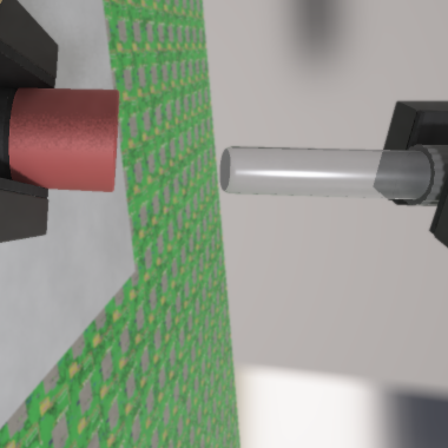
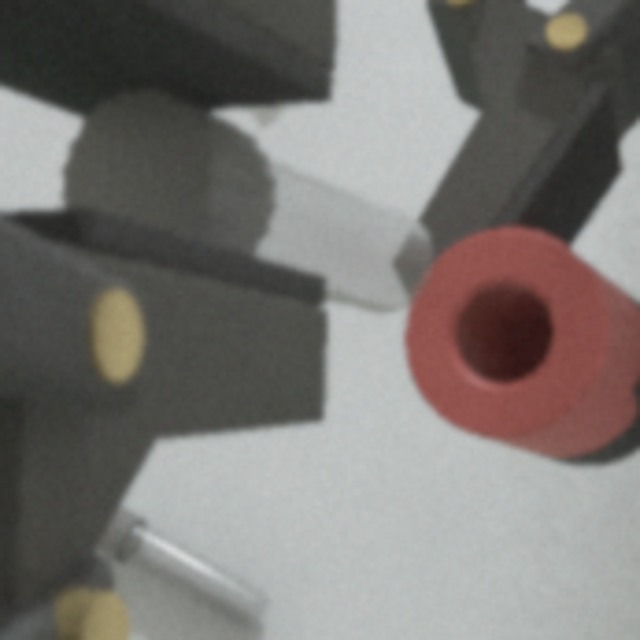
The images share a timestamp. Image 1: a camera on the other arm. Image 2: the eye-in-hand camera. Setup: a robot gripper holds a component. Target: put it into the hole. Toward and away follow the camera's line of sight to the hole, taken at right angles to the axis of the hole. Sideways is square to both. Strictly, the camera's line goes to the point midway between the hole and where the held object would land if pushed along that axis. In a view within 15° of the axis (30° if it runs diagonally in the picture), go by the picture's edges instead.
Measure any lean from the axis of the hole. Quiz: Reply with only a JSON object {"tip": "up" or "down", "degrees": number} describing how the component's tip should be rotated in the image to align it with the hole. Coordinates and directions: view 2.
{"tip": "down", "degrees": 4}

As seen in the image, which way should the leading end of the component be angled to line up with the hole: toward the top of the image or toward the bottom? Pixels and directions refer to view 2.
bottom

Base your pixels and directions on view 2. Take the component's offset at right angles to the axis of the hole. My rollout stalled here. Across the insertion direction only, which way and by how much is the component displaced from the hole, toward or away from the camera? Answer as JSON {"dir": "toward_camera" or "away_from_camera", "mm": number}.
{"dir": "away_from_camera", "mm": 5.2}

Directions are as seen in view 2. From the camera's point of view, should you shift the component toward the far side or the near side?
The near side

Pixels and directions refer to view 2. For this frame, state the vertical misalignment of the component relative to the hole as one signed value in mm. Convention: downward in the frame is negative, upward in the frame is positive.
+0.8 mm

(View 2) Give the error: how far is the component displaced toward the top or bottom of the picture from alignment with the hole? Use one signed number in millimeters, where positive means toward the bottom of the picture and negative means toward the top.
-0.8 mm

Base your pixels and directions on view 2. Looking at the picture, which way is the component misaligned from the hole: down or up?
Up
